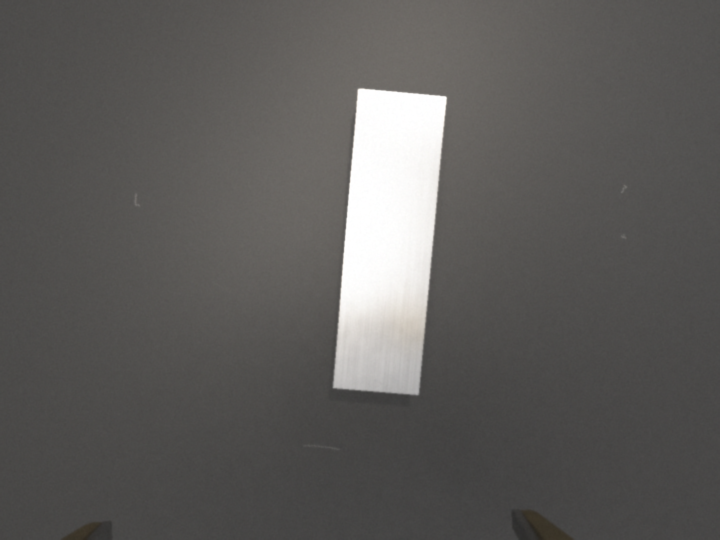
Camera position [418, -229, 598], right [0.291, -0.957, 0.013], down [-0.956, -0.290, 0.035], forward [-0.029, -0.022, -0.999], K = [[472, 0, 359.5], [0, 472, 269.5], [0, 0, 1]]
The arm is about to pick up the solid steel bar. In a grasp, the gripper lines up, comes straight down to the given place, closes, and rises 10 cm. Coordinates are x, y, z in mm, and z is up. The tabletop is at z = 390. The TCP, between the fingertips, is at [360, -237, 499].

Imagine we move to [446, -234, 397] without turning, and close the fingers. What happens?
It's held firmly, and lifts cleanly.

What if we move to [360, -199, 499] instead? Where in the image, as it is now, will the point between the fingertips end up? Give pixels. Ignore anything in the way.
[142, 474]

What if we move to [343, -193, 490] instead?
[113, 518]
